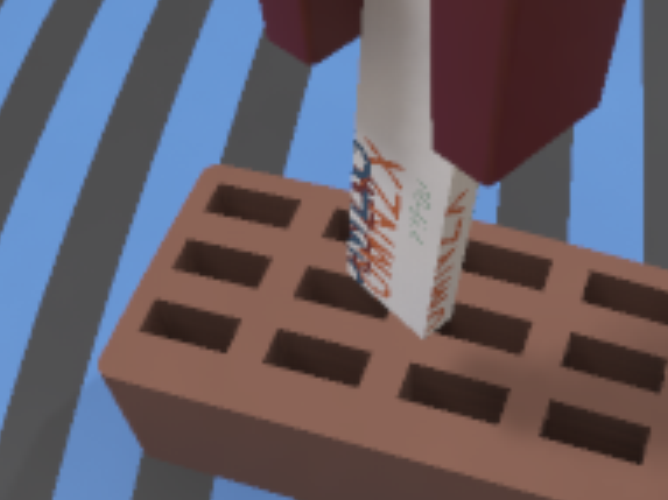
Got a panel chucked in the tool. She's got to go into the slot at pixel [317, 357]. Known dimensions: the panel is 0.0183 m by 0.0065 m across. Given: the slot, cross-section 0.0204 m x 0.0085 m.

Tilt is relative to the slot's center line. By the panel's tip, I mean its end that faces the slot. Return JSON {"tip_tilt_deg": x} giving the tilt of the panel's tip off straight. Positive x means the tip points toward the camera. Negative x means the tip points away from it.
{"tip_tilt_deg": -3}
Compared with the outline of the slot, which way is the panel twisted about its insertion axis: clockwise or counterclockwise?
It's twisted clockwise.
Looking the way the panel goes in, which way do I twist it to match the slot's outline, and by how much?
Counterclockwise, 27°
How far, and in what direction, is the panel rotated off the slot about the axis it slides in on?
27 degrees clockwise
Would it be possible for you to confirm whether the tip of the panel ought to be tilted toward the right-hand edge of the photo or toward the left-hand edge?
It ought to be tilted toward the right-hand edge.
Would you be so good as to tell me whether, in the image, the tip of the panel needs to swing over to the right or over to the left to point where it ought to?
It needs to swing 6° over to the right.
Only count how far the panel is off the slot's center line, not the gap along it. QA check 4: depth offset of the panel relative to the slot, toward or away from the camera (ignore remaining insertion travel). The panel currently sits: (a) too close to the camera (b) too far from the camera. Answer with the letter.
a
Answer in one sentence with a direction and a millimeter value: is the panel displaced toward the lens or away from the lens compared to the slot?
It is displaced 9.7 mm toward the lens.
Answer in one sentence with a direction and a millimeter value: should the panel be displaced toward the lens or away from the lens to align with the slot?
It should be displaced 9.7 mm away from the lens.
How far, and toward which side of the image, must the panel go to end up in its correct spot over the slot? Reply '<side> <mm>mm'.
left 16.3mm
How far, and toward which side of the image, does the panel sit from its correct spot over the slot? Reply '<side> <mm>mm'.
right 16.3mm
